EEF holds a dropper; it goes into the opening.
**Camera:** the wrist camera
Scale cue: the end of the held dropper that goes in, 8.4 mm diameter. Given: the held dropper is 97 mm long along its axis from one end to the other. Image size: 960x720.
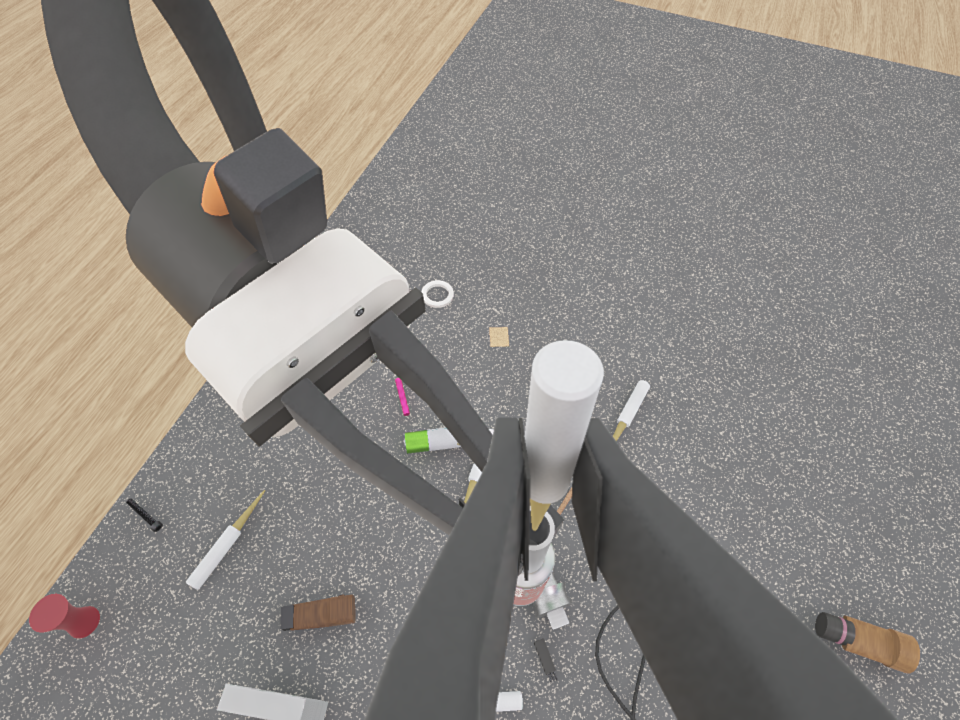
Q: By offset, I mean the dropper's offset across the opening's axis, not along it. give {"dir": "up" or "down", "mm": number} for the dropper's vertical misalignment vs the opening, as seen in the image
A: {"dir": "down", "mm": 1.4}
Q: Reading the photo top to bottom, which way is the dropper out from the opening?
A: Toward the bottom
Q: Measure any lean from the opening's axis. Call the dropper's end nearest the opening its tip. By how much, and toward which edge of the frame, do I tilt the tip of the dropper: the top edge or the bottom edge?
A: 3° toward the top edge
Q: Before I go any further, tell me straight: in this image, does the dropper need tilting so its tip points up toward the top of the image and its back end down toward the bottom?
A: Yes
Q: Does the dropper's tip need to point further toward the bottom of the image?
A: No
